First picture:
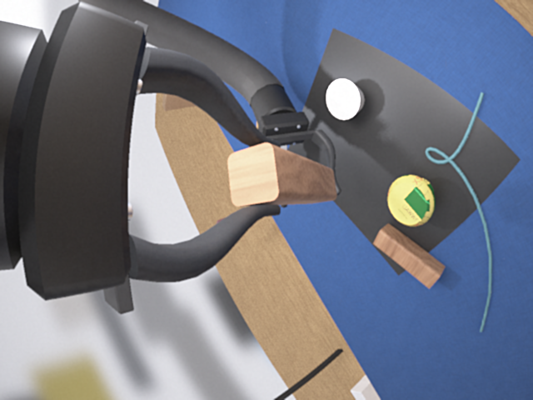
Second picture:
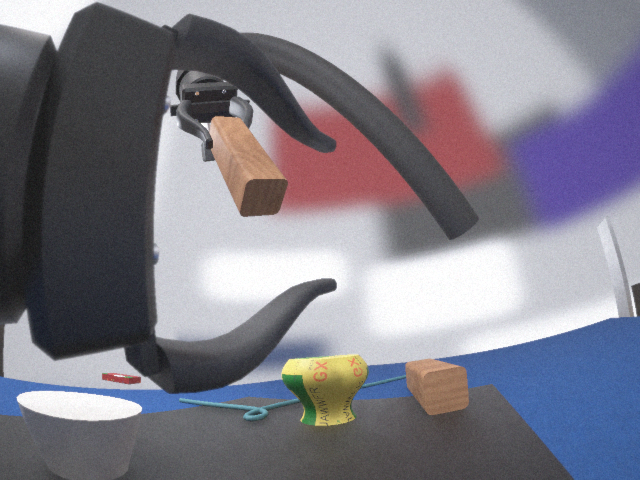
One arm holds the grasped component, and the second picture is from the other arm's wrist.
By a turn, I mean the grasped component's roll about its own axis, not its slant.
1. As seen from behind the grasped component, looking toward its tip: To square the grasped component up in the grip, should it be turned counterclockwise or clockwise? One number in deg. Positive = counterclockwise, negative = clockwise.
-8.2

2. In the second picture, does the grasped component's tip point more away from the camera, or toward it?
Toward
